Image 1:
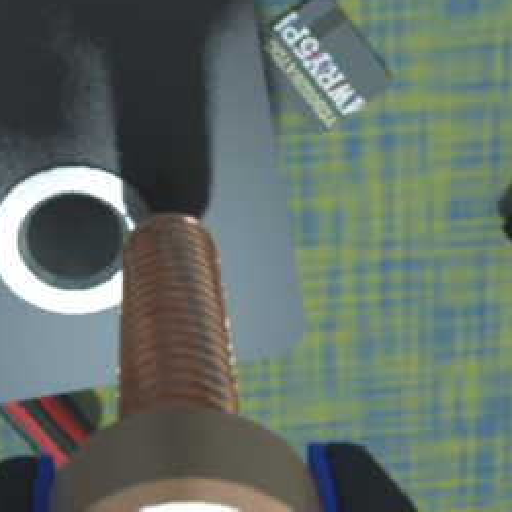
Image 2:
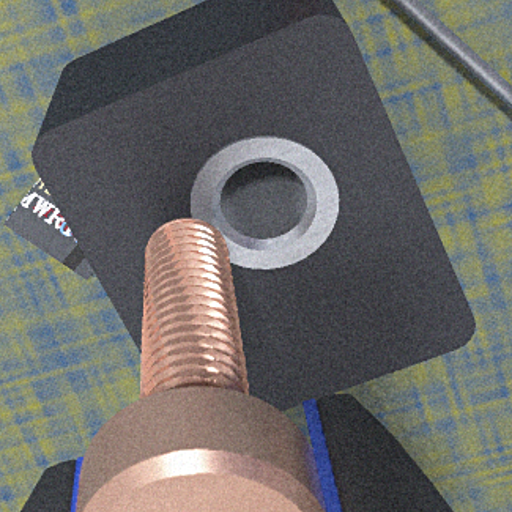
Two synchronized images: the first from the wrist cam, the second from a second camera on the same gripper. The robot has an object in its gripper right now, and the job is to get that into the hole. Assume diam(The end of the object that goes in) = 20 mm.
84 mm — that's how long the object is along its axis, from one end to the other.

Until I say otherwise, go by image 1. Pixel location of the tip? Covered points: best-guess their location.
(169, 252)

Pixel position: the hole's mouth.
(74, 242)

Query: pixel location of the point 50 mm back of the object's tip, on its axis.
(178, 424)

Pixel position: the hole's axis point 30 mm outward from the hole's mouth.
(68, 327)

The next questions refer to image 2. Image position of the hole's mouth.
(264, 205)

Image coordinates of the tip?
(186, 253)

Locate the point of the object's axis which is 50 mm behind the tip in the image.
(194, 403)

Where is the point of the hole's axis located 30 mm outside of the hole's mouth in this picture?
(276, 275)

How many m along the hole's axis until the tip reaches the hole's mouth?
0.009 m

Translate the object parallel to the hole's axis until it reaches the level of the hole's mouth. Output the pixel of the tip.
(186, 232)

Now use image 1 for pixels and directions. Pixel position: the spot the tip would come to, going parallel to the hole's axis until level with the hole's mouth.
(166, 228)

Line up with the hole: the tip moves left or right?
Left

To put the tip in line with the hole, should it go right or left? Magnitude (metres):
Left, 0.020 m

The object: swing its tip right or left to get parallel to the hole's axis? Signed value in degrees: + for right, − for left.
-1

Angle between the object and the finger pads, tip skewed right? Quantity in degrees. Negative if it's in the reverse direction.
0

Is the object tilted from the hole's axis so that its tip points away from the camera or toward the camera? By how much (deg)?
0 degrees

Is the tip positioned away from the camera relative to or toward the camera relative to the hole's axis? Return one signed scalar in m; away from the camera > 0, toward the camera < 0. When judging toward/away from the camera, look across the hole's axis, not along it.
-0.003

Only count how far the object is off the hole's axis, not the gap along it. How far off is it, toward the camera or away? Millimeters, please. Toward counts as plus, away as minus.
+3 mm
